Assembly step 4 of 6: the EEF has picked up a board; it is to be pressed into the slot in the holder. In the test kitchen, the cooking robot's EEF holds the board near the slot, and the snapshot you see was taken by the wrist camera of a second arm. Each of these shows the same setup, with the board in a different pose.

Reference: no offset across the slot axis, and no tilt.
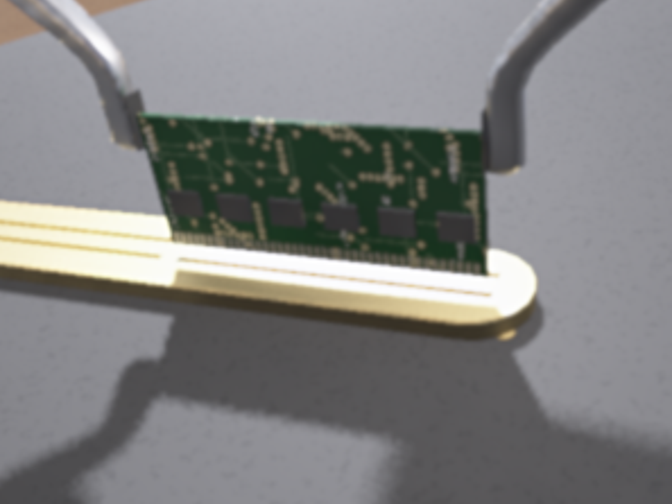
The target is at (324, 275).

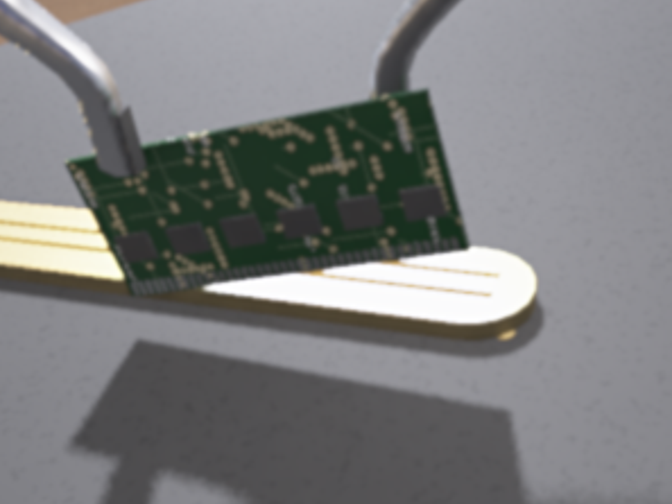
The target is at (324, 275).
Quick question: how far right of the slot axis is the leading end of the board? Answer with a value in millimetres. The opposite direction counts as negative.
-7.7

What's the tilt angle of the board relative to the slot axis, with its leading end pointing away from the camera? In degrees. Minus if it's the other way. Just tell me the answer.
-6

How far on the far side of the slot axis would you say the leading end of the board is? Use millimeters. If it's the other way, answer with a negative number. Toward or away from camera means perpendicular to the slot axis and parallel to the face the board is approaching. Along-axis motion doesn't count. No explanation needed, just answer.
-12.3

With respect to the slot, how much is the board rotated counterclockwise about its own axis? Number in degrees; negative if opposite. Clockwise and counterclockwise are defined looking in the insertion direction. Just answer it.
7

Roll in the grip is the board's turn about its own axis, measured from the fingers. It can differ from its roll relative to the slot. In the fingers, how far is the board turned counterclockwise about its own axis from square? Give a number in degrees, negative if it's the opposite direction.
-8
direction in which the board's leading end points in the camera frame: [0.26, 0.86, 0.43]

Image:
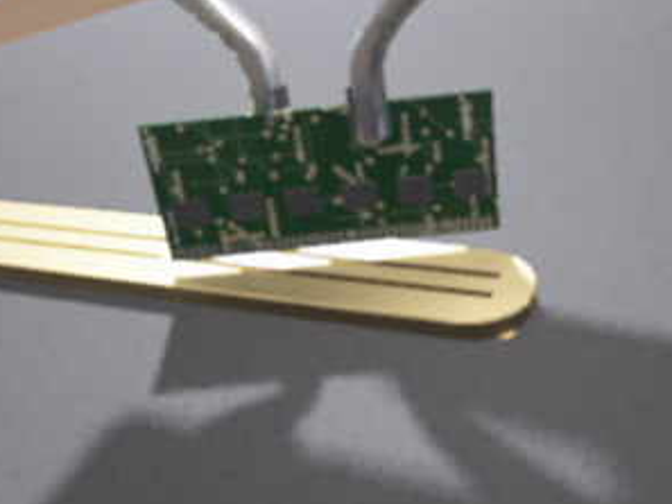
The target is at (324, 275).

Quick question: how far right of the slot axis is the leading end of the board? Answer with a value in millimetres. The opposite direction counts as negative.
4.2

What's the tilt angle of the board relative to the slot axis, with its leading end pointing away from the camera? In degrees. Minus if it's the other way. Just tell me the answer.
-7

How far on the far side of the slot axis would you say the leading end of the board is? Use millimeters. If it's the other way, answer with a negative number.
8.4

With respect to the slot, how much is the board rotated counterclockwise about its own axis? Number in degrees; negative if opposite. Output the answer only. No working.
21

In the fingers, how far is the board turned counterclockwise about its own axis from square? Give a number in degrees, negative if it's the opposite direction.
21
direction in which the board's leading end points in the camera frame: [0.09, 0.91, 0.40]

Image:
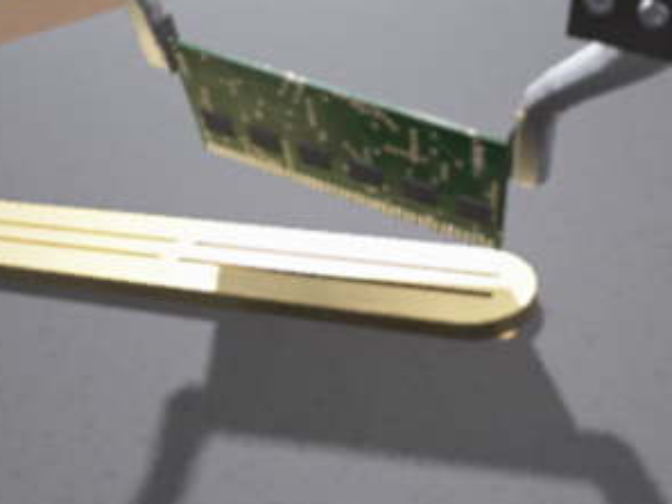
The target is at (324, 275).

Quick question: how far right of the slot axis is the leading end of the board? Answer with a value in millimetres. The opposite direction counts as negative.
8.3

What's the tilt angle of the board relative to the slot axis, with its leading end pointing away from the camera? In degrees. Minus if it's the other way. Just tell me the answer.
22

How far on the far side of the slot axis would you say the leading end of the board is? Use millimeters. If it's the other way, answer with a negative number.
12.0

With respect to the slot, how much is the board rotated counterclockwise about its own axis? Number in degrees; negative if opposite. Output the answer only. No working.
-9

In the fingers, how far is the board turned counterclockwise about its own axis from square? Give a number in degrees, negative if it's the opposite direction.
0
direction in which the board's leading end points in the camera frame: [0.03, 0.62, 0.79]

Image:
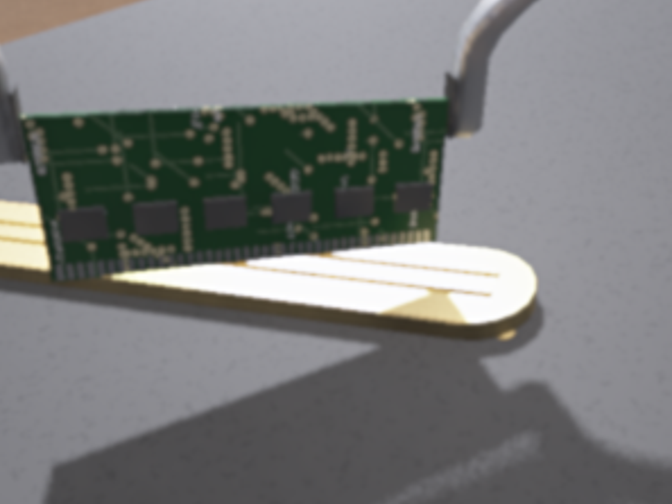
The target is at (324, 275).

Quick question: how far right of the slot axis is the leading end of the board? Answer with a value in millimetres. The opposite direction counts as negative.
-14.5

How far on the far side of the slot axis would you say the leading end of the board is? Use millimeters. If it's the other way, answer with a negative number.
-10.4

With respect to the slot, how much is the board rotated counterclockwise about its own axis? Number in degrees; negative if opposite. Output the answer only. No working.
35

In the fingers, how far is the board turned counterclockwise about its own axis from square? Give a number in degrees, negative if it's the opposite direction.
0
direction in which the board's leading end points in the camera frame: [-0.07, 0.88, 0.48]

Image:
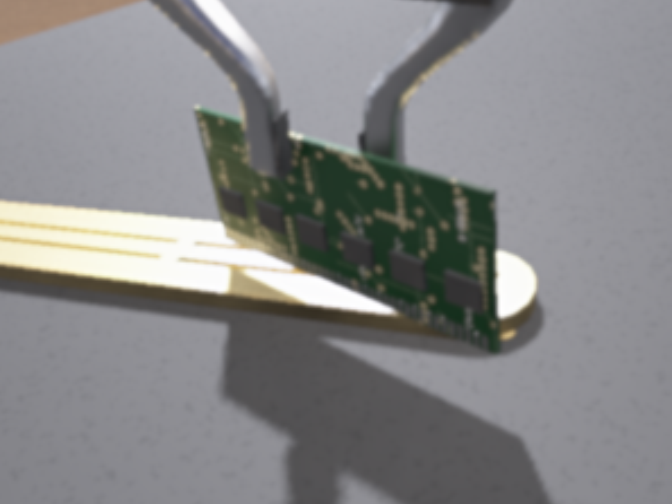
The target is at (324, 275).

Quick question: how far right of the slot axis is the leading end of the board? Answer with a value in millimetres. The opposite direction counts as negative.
4.3

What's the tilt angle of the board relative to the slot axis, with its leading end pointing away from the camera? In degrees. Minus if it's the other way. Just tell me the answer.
0

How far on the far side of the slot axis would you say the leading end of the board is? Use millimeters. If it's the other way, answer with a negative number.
-15.2

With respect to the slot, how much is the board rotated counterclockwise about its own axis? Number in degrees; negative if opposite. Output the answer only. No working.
-21

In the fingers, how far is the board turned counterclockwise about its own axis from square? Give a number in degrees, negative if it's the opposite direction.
-22
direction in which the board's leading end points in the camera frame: [0.08, 0.86, 0.50]

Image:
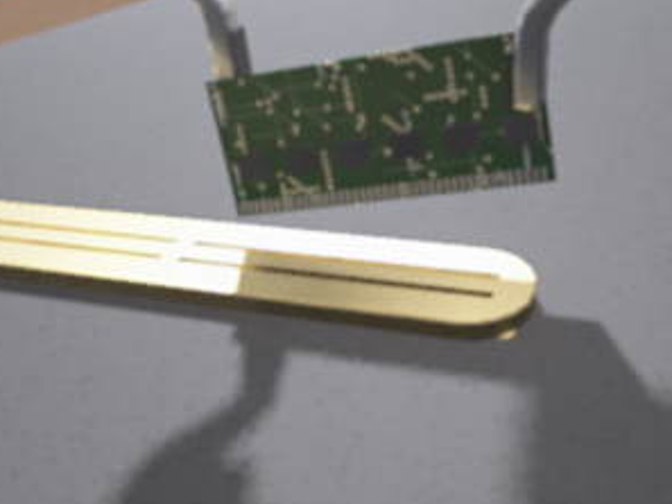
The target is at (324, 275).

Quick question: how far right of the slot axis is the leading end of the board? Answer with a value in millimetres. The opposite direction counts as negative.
18.9

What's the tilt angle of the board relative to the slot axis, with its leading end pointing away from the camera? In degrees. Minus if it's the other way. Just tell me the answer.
-15

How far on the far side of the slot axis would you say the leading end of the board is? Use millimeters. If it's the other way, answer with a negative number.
10.8

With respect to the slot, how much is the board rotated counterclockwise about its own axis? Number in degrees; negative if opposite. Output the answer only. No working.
6

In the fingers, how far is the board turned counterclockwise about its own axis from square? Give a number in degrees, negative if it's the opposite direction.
5
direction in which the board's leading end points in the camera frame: [0.17, 0.95, 0.27]

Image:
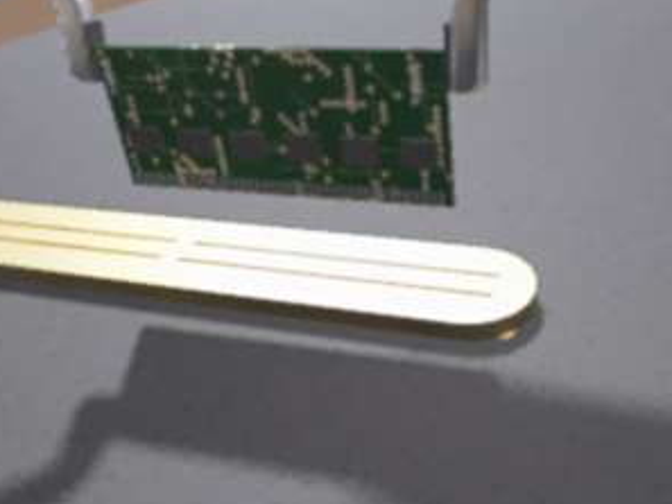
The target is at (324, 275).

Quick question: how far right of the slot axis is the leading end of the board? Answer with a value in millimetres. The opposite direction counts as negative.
-5.9

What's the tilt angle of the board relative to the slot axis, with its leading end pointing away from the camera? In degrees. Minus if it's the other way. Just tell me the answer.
0

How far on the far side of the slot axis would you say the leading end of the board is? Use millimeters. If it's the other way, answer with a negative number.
6.5

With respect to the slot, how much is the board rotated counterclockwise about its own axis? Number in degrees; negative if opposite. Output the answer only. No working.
1

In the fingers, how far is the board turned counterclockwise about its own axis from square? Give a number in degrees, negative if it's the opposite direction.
0
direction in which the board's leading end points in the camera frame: [0.08, 0.86, 0.50]
